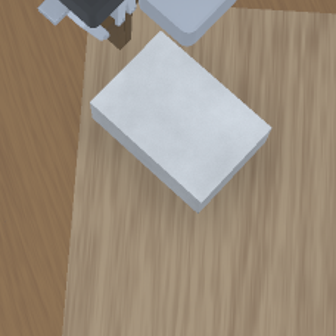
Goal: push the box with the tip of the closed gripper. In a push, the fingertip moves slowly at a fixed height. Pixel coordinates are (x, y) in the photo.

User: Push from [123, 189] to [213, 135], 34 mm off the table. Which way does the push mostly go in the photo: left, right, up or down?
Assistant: right

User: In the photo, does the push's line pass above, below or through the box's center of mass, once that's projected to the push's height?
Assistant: Below it

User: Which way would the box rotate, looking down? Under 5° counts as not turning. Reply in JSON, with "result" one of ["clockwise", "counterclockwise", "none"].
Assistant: {"result": "counterclockwise"}
